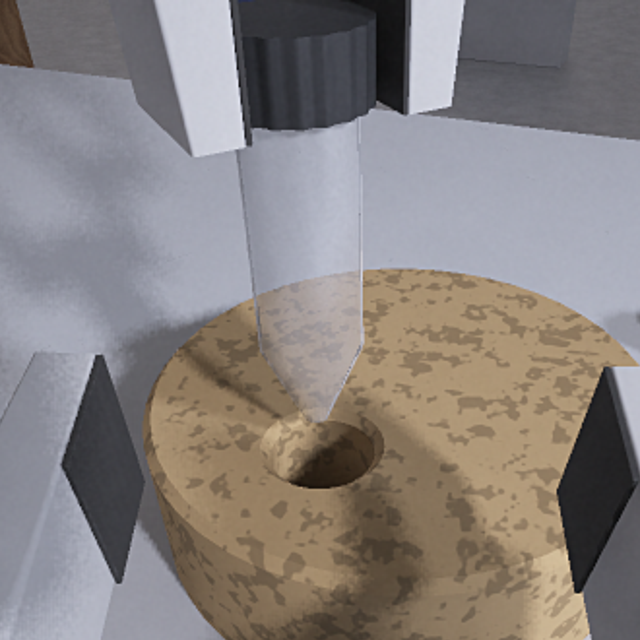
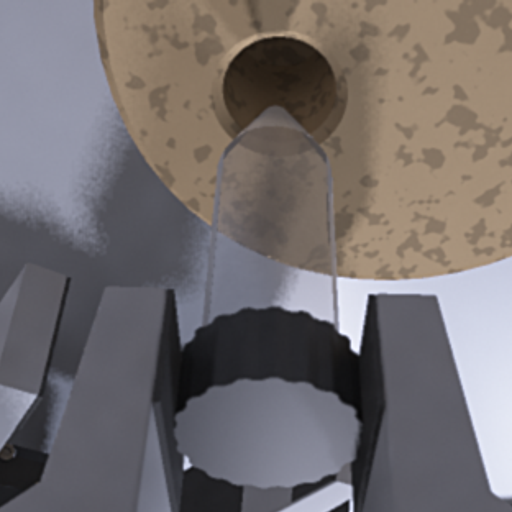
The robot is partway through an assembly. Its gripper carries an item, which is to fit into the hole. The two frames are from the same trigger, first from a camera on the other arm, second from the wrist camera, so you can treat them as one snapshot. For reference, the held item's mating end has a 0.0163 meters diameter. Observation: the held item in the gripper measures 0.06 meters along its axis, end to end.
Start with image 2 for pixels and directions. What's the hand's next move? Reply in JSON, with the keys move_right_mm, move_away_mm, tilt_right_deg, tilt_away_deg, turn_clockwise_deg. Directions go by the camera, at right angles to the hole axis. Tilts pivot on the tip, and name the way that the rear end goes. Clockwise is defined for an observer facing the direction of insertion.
{"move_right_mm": 0.5, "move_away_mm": 0.5, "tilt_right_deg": 0, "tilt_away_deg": 0, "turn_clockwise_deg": 0}
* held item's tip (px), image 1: [316, 415]
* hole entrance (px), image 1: [322, 445]
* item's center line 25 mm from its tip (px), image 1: [307, 282]
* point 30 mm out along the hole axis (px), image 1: [312, 292]
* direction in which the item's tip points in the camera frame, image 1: [0.02, 0.74, 0.67]
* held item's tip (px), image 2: [275, 118]
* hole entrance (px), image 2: [279, 97]
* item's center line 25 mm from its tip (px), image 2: [273, 224]
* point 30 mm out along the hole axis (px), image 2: [276, 219]
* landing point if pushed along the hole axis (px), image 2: [276, 94]
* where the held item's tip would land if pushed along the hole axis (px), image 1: [318, 444]

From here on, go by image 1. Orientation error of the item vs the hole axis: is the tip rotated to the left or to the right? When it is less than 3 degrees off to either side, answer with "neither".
neither

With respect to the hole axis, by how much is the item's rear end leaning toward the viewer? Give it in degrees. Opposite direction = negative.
0

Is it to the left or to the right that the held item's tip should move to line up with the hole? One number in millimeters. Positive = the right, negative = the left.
+0.7

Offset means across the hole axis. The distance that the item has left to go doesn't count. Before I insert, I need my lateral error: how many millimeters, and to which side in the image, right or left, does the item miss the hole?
0.7 mm, left
